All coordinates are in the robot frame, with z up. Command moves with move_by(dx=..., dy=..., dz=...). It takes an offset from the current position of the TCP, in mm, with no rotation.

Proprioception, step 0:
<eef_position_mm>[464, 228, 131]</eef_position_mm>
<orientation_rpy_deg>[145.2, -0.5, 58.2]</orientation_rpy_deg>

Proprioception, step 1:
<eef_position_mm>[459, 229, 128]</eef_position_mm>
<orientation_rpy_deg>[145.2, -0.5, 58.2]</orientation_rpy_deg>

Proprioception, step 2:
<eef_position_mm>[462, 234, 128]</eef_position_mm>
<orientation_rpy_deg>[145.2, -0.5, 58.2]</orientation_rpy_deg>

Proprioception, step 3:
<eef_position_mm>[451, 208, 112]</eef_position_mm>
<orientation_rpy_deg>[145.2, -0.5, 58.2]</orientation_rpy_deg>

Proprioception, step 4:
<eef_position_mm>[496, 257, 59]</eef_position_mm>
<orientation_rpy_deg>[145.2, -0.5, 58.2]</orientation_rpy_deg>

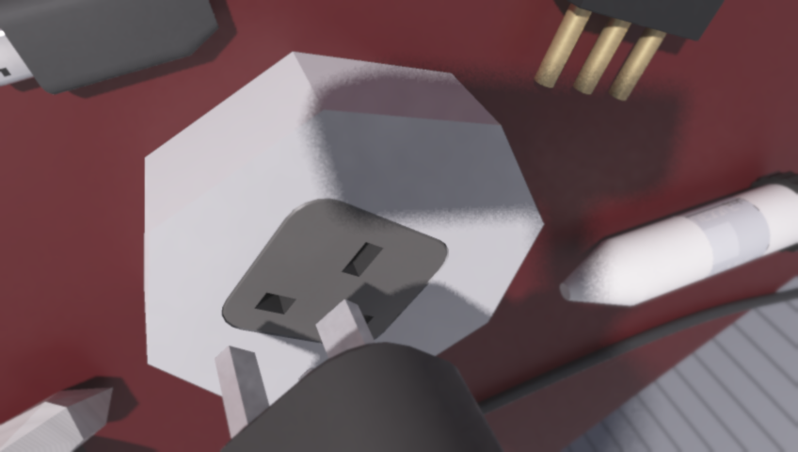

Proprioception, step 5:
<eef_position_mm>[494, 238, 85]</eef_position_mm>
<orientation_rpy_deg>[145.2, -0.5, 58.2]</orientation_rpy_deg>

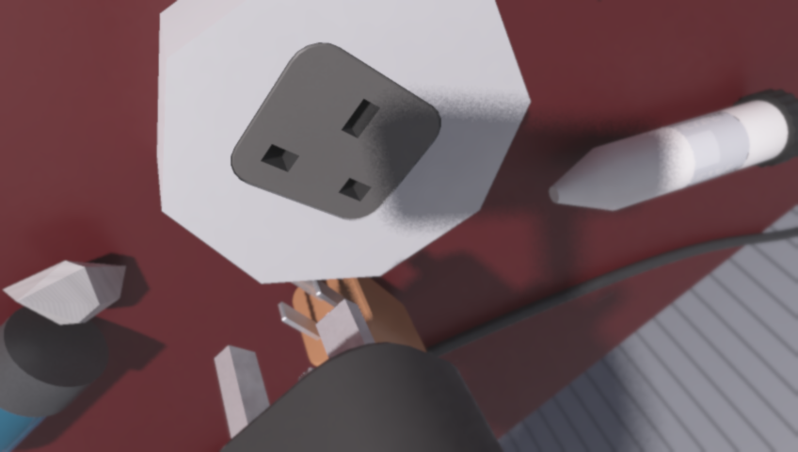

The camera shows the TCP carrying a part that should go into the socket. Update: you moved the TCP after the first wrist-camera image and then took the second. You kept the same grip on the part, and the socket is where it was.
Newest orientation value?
[145.2, -0.5, 58.2]

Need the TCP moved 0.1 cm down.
move_by(dx=0, dy=0, dz=-1)
